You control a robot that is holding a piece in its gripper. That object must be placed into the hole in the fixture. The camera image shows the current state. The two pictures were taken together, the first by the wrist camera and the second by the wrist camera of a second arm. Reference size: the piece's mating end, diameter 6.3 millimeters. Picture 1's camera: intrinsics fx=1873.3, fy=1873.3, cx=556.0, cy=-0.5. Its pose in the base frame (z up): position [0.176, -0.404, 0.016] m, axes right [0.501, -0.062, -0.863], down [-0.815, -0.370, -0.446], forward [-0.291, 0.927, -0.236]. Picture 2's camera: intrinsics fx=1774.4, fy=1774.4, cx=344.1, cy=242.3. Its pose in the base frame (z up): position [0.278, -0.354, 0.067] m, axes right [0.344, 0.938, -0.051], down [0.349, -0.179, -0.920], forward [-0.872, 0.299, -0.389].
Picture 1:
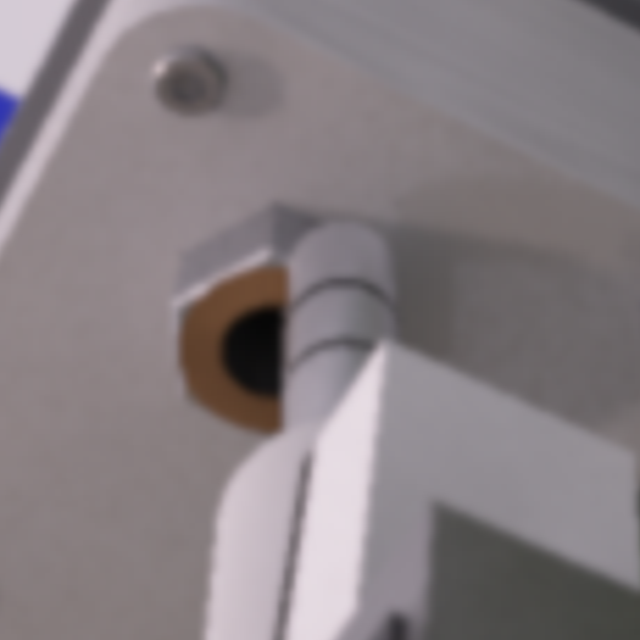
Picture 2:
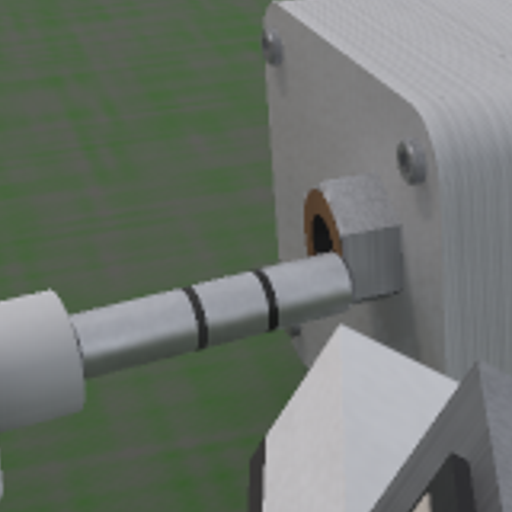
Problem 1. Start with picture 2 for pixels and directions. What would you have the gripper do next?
Tilt the piece's tail end 3 deg up in the image and 5 deg farther from the camera, pivoting on its leading end. Shift the piece 3.8 mm up in the image and 6.9 mm farther from the camera. Then guide it straight in.
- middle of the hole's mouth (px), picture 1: (275, 351)
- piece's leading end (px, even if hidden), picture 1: (341, 262)
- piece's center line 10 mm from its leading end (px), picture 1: (342, 336)
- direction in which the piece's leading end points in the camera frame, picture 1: [-0.12, -0.29, 0.95]
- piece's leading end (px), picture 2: (346, 279)
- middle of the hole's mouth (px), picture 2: (323, 246)
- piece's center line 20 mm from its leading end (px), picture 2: (162, 326)
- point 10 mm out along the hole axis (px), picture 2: (233, 264)
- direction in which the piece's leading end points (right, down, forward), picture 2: [0.90, -0.22, 0.38]
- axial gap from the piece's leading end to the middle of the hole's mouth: 0.4 mm
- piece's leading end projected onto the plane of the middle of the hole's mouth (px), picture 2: (349, 279)
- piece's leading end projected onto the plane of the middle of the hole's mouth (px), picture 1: (341, 259)
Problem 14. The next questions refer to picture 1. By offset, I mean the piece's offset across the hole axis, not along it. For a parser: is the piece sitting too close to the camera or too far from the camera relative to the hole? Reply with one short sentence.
It is too close to the camera.
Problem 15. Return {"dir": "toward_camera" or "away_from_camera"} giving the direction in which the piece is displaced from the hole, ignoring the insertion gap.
{"dir": "toward_camera"}
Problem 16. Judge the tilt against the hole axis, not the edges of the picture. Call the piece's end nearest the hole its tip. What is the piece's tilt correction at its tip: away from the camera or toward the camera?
The tip needs 5° toward the camera.
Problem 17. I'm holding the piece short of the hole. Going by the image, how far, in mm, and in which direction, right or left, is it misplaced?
3.4 mm, right
